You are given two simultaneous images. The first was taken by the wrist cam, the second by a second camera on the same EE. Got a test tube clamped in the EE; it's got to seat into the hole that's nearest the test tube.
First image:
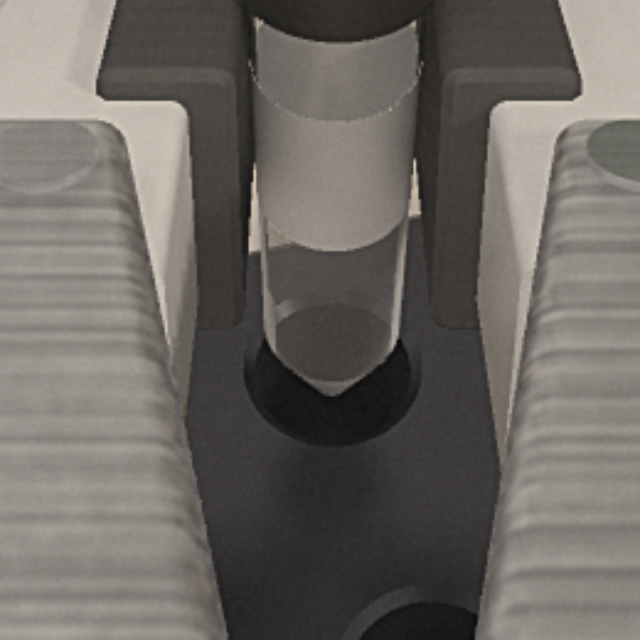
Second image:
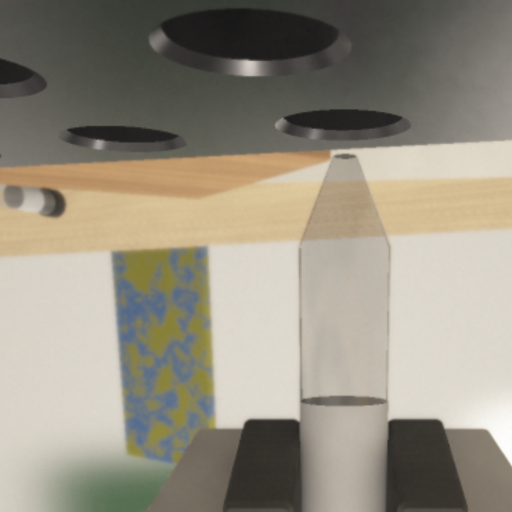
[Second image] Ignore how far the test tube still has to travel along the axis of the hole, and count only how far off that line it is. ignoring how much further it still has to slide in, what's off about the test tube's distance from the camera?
it's too close
